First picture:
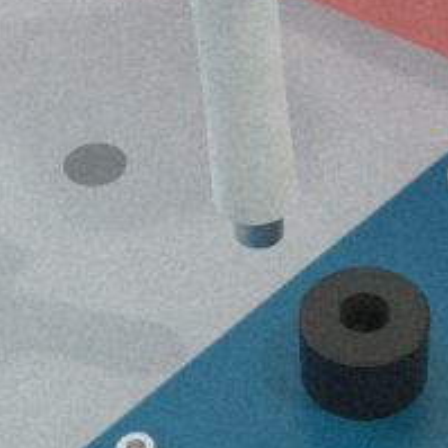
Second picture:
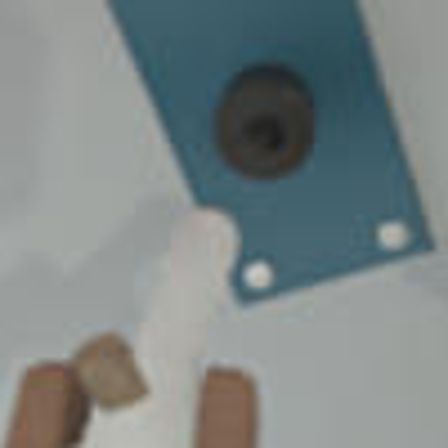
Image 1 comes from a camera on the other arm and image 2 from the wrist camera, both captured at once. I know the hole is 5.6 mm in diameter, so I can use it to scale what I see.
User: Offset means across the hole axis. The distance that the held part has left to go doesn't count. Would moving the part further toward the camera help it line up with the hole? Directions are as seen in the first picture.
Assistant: Yes
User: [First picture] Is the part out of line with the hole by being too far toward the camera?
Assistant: No
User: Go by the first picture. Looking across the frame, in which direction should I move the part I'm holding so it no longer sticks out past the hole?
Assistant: To the right.
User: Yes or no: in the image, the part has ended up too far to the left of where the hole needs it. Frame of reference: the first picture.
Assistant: Yes
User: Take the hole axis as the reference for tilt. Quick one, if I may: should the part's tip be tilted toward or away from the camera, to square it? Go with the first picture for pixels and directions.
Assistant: Away
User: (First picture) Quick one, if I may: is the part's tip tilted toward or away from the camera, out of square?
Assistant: Toward
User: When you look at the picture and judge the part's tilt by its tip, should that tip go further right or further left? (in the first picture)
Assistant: The tip should go further left.
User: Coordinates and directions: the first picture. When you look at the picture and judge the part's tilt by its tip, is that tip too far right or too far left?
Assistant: The tip is too far right.
